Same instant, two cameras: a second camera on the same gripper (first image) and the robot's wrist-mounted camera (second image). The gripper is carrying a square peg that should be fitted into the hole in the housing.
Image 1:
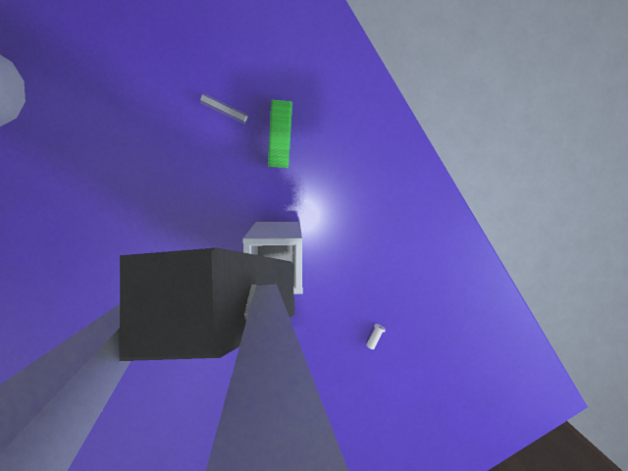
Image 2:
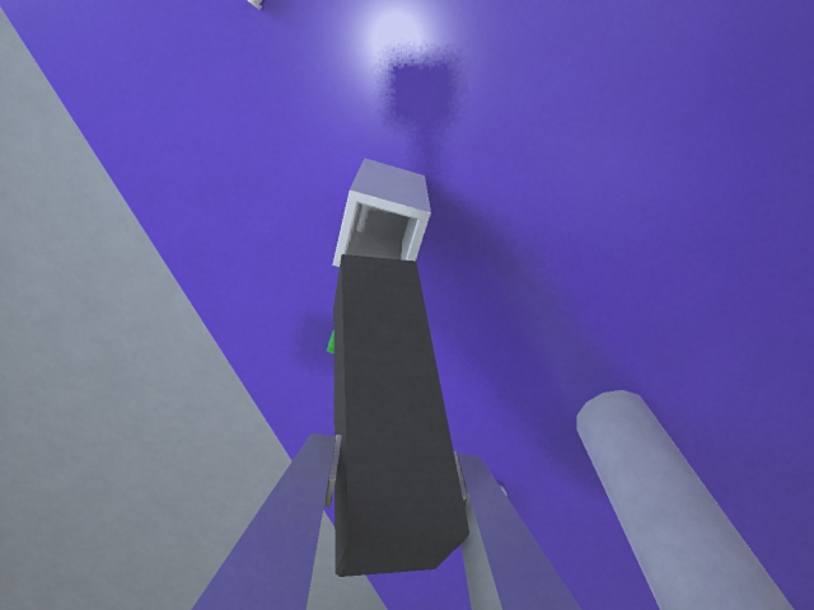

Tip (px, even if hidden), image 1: [268, 289]
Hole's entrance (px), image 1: [273, 266]
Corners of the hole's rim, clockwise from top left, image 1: [250, 245], [294, 245], [295, 287], [252, 287]
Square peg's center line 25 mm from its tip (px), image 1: [254, 291]
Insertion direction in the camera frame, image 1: [-0.06, -0.17, 0.98]
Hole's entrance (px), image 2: [380, 240]
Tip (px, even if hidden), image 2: [373, 282]
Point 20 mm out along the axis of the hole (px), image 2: [378, 254]
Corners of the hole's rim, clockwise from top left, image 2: [357, 203], [417, 220], [401, 274], [344, 259]
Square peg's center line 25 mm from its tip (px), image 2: [377, 329]
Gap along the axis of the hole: 50.4 mm
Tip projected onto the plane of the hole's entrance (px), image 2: [379, 240]
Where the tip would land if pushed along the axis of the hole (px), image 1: [273, 266]

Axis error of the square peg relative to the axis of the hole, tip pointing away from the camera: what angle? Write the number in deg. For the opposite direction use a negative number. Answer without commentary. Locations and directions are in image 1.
+14

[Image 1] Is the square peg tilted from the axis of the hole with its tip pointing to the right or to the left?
Right

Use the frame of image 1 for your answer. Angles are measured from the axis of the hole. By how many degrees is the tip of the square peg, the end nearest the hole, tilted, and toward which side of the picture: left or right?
15° to the right

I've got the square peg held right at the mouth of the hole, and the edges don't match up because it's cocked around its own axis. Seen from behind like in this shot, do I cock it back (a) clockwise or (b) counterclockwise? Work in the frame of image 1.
a

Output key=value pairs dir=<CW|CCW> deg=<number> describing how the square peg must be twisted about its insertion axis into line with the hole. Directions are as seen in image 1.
dir=CW deg=4

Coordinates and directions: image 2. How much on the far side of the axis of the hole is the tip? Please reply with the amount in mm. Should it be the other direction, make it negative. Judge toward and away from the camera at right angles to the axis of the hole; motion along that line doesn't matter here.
+0.4

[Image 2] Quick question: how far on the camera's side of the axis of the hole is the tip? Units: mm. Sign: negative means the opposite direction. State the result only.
-0.4
